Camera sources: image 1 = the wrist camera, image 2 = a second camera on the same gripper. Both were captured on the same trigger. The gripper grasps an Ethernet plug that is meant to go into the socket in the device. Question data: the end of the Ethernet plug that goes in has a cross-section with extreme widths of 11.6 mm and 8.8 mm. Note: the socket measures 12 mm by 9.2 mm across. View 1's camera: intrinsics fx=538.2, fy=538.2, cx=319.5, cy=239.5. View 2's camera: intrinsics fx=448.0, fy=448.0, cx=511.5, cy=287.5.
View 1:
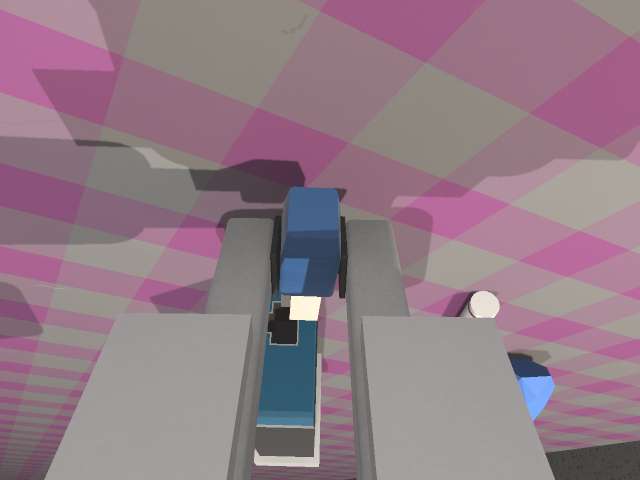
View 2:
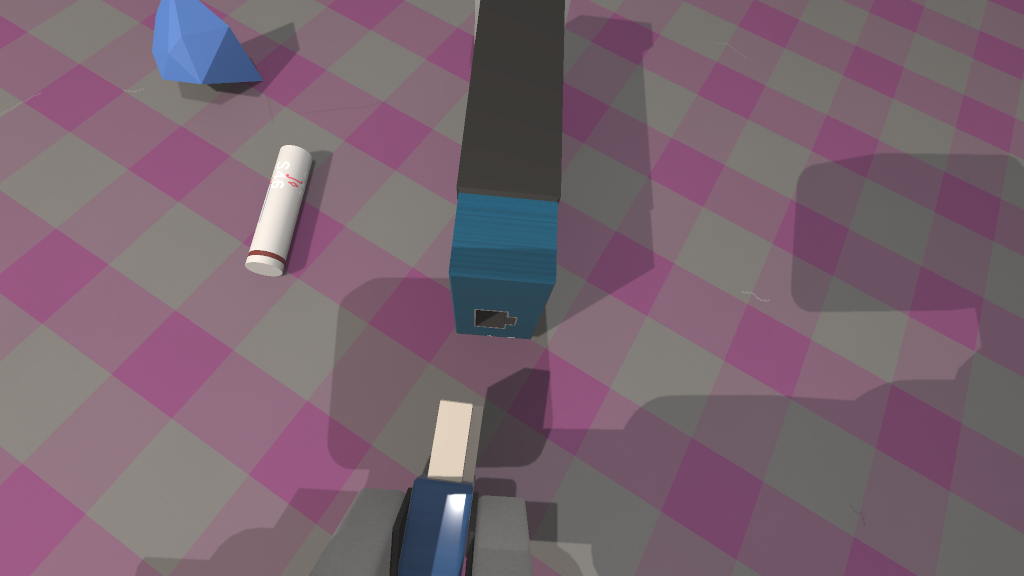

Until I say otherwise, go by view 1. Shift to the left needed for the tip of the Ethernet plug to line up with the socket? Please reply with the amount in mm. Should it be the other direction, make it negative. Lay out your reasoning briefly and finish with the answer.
Tip at (303, 298), socket at (284, 322)
Gap along the axis ≈ 19.8 mm
Pushed straight in, it lands at (304, 326)
Its miss has a component of 19.4 px to the right
Scale that way ≈ 3.63 px/mm
Offset = 19.4 / 3.63 = 5.3 mm
Final answer: 5.3
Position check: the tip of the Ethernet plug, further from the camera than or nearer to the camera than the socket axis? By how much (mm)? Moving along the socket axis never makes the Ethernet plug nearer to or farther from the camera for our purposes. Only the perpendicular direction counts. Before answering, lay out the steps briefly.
View 1: tip at (303, 298), socket at (284, 322)
View 2: tip at (458, 403), socket at (490, 319)
Let g be the gap along the axis, d the offset away from view 1's camera, and s the offset to the right in view 1
s ≈ 5.3 mm
In view 1 it looks 5.2 mm out along the axis: 0.35 g + 0.94 d - 0.05 s = 5.2
In view 2 it looks 18.5 mm out along the axis: 0.95 g + 0.31 d + 0.03 s = 18.5
Solving: g = 19.8 mm, d = -1.6 mm
Final answer: Nearer, 1.6 mm
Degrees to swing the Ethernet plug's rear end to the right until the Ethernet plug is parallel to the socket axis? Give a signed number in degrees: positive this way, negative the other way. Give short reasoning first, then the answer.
Tip at (303, 298)
30 mm back along its center line: (311, 230)
If it were straight, that would be at (302, 238)
The difference has a component of 9.7 px to the right
At about 5.11 px/mm, that's 9.7 / 5.11 = 1.9 mm
Its rear end leans asin(1.9 / 30) = 4° that way, so its tip points to the left
Final answer: -4
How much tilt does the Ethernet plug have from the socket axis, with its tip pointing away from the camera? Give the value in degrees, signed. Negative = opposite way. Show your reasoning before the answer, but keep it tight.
If it were straight, the Ethernet plug would be seen about 23° from end-on
It's seen about 26° from end-on
Its rear end leans 26 - 23 = 3° further from the camera, so its tip points nearer to the camera
Final answer: -3
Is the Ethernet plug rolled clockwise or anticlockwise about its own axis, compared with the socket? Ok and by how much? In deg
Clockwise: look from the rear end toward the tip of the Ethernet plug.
Anticlockwise, 1°
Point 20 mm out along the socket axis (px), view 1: (281, 294)
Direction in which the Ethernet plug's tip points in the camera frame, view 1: [-0.07, 0.54, 0.84]
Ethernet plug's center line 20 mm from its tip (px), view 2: (442, 505)
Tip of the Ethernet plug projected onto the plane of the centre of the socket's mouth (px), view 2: (467, 316)
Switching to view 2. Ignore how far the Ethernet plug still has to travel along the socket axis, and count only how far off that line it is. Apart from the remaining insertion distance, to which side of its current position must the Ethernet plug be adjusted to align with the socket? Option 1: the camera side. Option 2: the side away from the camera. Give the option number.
2
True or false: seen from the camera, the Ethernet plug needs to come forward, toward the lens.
False
